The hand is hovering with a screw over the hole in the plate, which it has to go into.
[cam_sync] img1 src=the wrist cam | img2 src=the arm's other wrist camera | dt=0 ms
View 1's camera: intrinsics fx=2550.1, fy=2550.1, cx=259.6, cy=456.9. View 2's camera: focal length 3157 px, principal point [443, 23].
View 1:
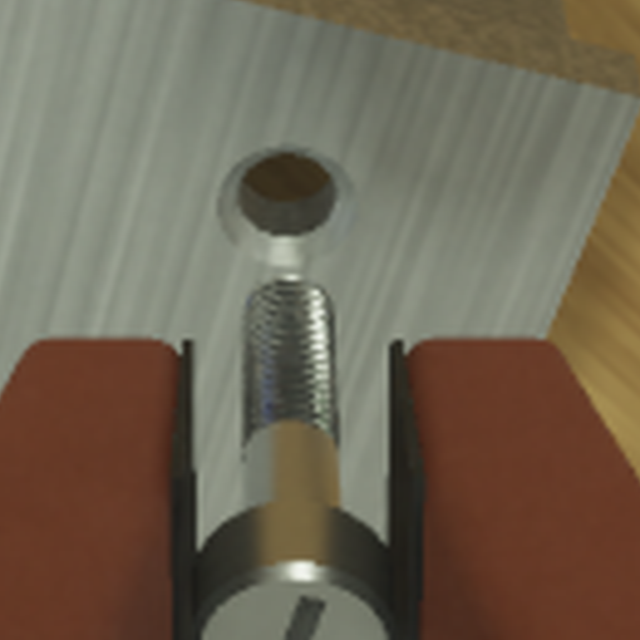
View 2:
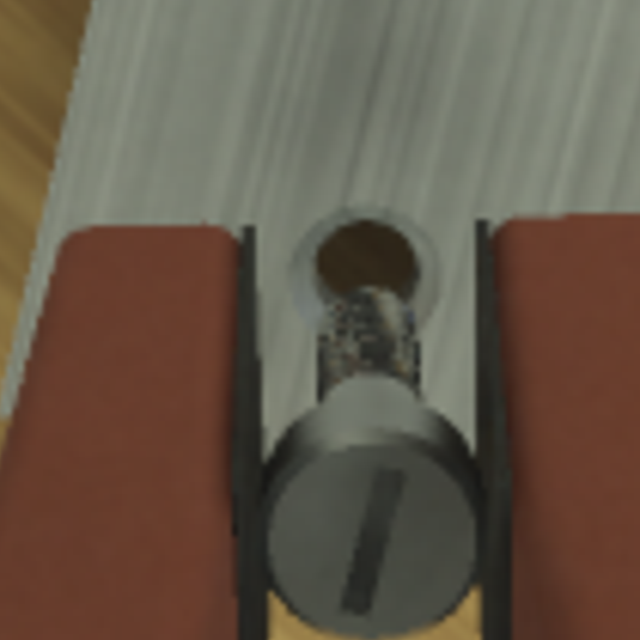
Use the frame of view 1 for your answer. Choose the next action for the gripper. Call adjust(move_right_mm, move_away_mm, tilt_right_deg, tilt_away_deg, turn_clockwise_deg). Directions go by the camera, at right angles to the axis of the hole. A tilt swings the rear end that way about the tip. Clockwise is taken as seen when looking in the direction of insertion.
adjust(0.0, -0.3, 0, 0, 0)
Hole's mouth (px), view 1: [287, 206]
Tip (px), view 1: [288, 310]
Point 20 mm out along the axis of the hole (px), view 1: [290, 380]
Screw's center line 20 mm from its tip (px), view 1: [291, 506]
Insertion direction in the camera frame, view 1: [0.00, -0.62, 0.79]
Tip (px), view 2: [367, 333]
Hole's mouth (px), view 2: [366, 278]
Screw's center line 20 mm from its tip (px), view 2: [370, 452]
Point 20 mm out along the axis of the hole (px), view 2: [368, 384]
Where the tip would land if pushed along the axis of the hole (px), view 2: [366, 273]
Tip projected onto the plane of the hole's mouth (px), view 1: [287, 210]
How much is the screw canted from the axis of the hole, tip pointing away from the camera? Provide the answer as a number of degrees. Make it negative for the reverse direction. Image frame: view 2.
0
